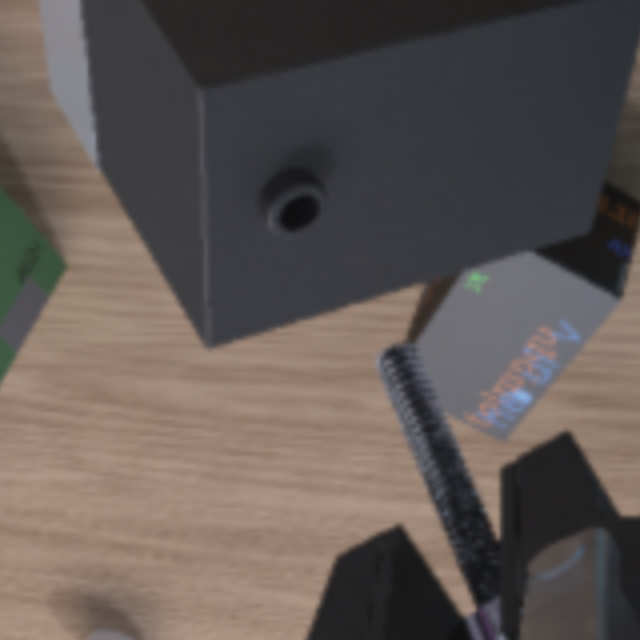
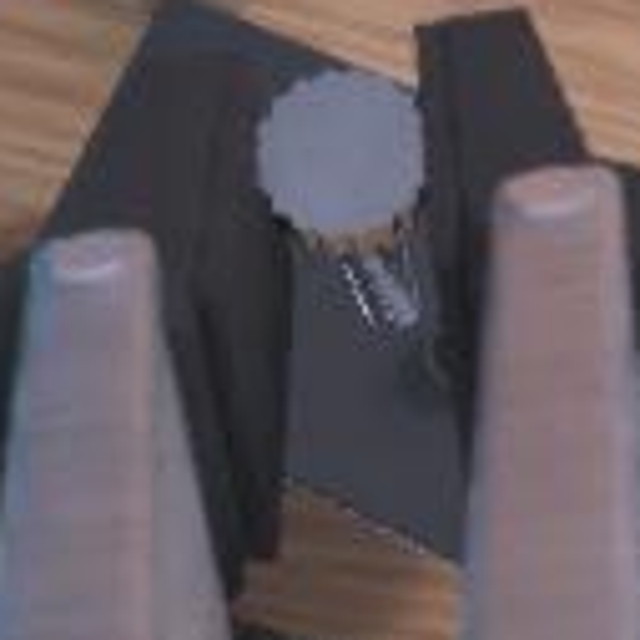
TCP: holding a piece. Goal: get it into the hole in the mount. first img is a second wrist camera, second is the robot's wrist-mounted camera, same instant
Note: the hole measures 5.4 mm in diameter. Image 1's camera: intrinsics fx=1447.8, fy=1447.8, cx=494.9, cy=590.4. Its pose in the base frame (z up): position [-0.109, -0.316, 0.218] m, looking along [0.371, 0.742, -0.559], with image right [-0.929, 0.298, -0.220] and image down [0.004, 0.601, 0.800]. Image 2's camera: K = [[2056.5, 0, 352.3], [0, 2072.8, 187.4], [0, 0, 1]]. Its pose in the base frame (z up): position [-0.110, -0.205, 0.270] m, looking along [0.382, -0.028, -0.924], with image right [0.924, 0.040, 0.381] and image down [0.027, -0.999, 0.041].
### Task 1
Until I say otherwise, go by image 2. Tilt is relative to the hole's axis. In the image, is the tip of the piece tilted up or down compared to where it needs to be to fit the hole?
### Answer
down
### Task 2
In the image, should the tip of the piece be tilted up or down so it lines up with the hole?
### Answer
up
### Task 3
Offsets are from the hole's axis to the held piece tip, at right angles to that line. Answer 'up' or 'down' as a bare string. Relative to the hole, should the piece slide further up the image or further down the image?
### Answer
up
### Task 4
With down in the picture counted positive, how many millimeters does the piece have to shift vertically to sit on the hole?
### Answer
-1.5 mm
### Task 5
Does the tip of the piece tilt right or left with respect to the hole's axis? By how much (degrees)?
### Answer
left, 10°
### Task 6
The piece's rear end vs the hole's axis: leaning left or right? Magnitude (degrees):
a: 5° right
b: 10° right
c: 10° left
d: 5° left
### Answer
b
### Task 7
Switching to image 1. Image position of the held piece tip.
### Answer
[396, 355]
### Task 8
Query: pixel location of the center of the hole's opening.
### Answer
[299, 212]
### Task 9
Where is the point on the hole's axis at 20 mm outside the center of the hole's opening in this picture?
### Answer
[380, 333]
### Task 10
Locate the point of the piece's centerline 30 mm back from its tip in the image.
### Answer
[497, 597]
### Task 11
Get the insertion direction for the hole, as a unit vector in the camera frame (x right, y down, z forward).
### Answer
[-0.49, -0.77, 0.41]
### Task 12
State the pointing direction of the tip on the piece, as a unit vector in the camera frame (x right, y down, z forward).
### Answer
[-0.36, -0.86, 0.37]
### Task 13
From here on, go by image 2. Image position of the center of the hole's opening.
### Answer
[459, 350]
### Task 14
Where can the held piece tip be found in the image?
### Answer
[391, 303]
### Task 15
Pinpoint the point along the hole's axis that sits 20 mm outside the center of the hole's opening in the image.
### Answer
[406, 299]
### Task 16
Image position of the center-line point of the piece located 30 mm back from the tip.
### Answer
[352, 184]
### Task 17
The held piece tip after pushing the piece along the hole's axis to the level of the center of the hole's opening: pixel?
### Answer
[457, 365]
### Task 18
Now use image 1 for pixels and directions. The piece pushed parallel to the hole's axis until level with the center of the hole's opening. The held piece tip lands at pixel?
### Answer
[295, 205]
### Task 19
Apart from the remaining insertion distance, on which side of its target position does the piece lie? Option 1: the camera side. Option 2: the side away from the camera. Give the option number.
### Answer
1
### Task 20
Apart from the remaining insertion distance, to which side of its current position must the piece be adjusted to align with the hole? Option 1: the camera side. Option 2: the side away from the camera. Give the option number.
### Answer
2
